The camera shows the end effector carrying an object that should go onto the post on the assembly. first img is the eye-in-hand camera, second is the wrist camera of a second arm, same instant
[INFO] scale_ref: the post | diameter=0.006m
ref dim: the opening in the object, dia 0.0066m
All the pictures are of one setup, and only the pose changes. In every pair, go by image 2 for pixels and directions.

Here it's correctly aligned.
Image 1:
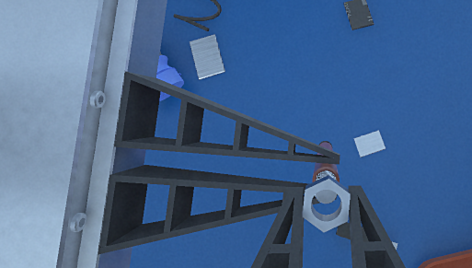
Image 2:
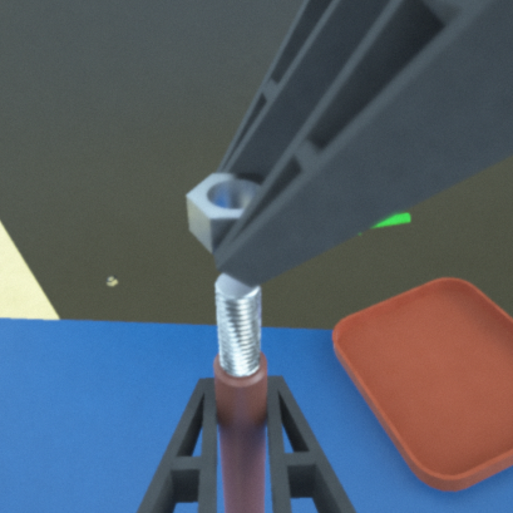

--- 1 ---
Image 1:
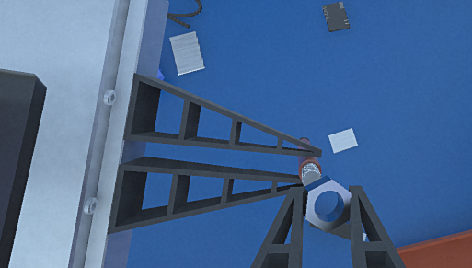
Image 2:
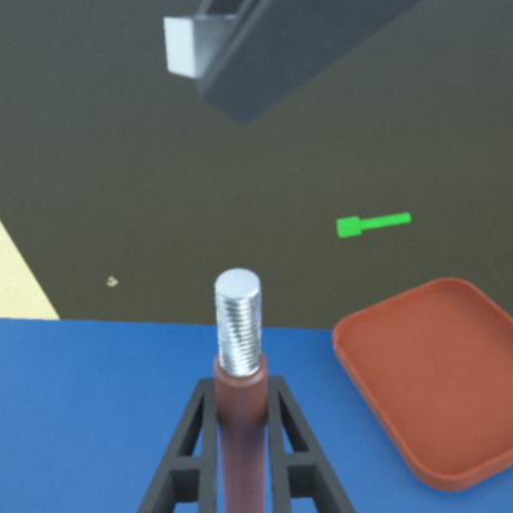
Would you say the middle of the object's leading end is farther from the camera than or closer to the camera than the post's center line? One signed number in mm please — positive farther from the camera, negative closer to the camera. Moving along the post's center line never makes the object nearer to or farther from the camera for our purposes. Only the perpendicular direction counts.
1.4
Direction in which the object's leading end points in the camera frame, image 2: [0.01, 0.90, 0.44]
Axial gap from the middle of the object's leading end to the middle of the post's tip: 26.7 mm

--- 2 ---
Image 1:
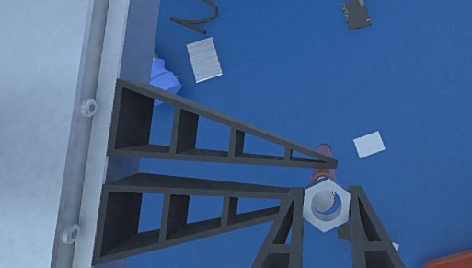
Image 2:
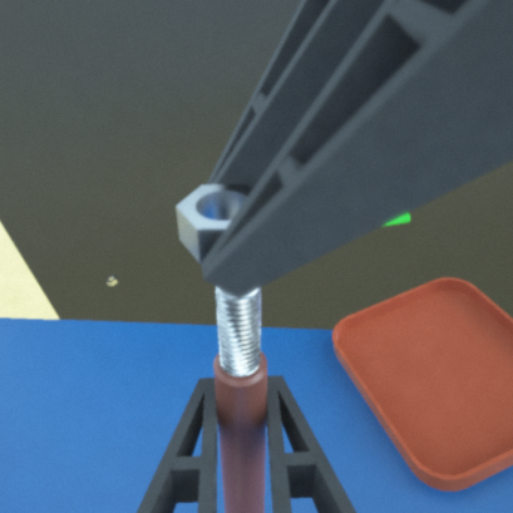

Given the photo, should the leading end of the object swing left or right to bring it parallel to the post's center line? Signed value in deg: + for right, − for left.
0

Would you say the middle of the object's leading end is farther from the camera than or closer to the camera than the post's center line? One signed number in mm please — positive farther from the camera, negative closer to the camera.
0.7
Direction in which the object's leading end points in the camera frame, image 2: [0.01, 0.82, 0.57]
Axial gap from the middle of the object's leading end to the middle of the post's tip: 6.3 mm

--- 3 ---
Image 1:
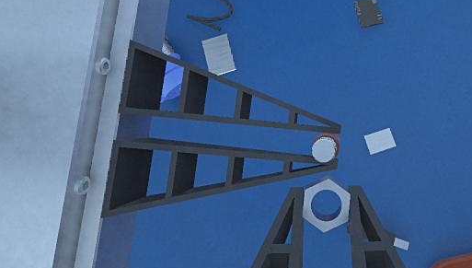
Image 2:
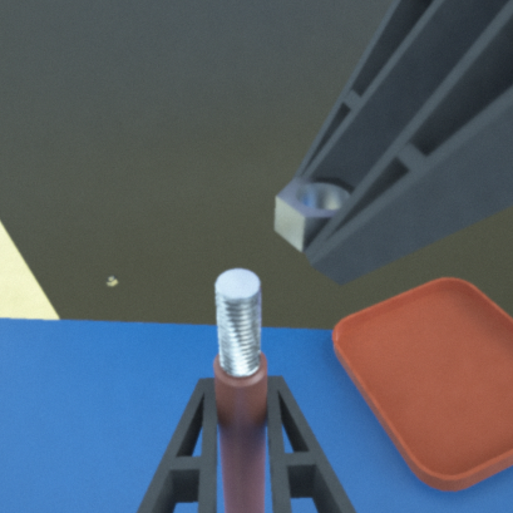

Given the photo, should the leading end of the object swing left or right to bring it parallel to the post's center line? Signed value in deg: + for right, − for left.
1

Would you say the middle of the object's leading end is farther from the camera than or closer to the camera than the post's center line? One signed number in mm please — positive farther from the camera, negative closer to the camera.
2.9
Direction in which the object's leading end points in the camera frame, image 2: [-0.01, 0.84, 0.54]
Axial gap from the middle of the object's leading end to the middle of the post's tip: 6.4 mm
